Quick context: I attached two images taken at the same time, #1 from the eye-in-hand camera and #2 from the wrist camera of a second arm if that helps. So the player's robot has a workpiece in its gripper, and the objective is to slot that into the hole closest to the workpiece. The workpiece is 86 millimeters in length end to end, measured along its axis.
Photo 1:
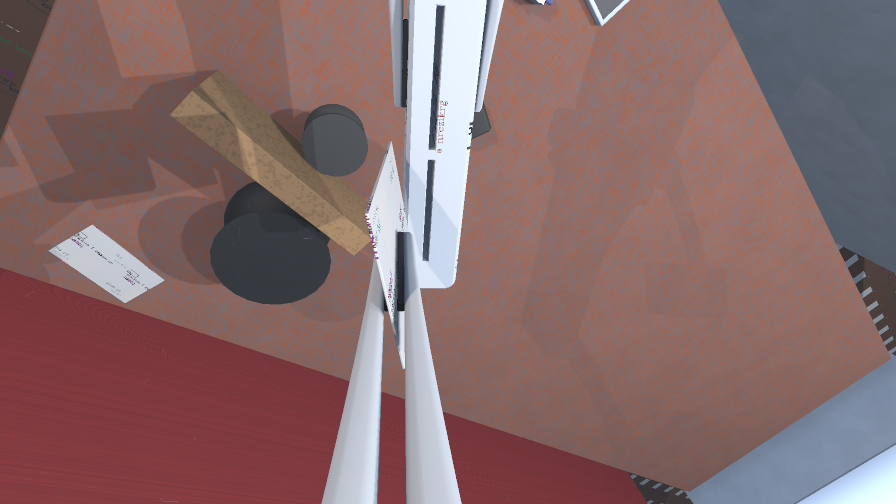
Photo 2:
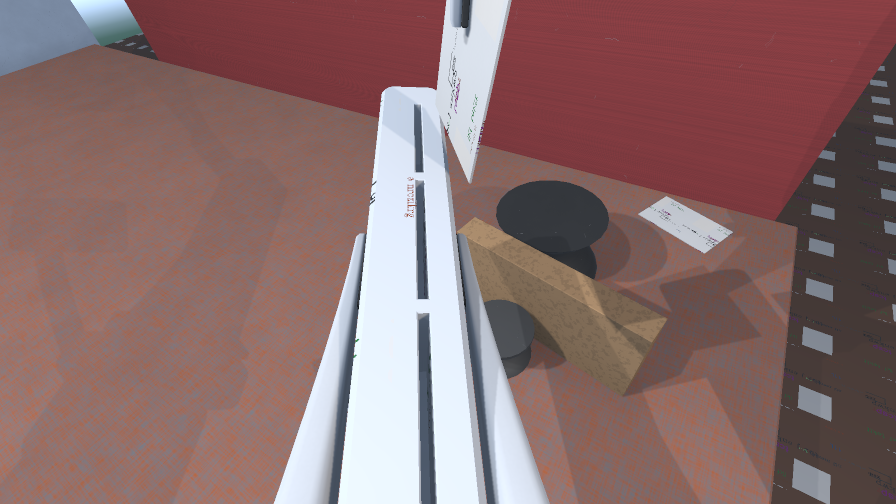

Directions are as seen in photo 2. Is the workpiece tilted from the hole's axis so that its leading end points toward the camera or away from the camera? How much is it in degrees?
away, 4 degrees
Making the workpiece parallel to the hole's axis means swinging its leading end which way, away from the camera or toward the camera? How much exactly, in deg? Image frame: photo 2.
toward, 4 degrees
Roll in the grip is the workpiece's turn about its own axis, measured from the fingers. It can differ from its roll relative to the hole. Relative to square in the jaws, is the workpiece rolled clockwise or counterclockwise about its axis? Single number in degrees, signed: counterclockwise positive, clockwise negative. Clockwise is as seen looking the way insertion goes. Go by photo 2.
11
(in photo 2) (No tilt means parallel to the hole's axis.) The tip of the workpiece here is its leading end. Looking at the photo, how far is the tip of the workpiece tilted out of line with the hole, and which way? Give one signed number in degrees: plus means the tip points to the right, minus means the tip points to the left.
-4°
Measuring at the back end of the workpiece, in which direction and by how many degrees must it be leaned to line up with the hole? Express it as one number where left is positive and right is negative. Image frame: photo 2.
+4°
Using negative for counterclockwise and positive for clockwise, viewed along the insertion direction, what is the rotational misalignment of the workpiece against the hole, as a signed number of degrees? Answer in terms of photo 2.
-12°
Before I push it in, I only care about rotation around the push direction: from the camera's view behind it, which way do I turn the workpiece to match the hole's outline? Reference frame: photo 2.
Clockwise
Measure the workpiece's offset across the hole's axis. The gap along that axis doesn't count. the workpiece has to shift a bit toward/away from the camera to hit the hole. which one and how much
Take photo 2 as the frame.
away, 9.1 mm
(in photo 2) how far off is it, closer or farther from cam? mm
closer, 9.1 mm
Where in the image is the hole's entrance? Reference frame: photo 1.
(427, 214)
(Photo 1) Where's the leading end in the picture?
(401, 198)
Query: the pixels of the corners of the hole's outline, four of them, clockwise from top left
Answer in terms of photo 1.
(427, 160), (434, 160), (428, 261), (422, 261)
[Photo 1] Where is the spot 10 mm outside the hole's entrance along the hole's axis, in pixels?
(429, 224)
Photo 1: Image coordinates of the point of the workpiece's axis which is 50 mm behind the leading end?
(394, 244)
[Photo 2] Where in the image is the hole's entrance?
(418, 134)
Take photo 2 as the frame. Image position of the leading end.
(451, 140)
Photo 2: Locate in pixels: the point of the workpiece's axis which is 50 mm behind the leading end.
(472, 6)
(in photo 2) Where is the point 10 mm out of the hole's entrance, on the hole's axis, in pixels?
(418, 112)
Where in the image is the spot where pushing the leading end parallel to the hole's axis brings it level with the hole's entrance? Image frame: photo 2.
(450, 147)
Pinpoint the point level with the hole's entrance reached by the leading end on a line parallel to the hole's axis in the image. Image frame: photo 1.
(401, 195)
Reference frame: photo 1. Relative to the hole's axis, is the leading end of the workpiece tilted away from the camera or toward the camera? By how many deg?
away, 5 degrees
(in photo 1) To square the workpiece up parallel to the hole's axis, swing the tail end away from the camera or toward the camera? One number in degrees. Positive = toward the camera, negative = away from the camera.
-5
